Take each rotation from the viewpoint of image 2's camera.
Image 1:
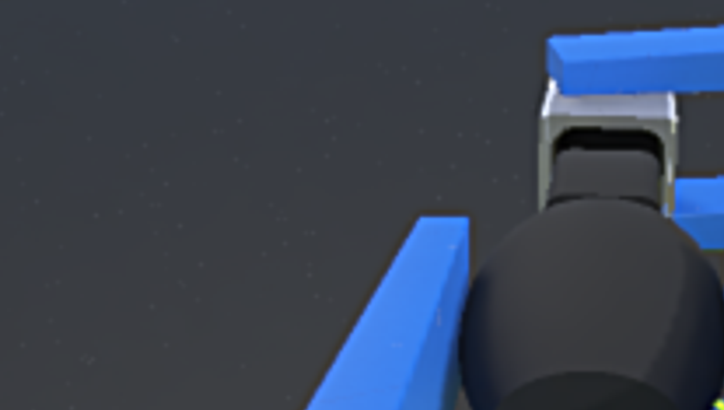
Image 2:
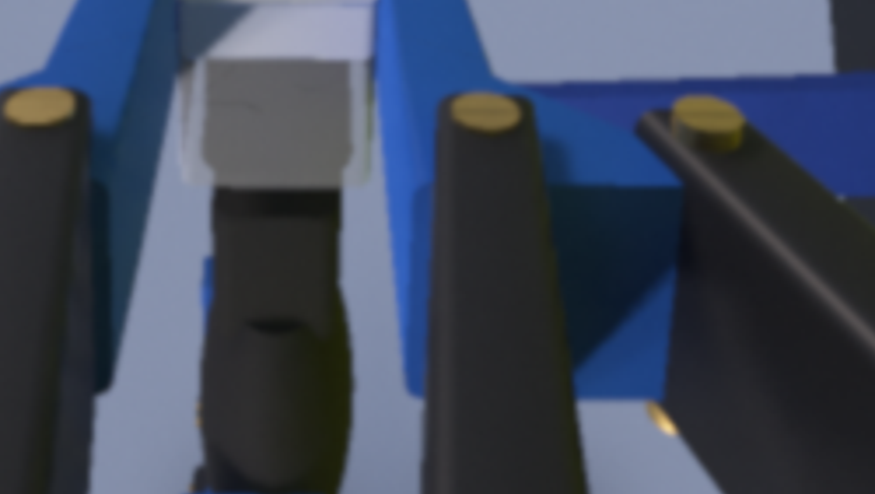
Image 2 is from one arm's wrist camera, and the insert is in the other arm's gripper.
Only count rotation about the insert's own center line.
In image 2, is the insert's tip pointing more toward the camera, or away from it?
Toward
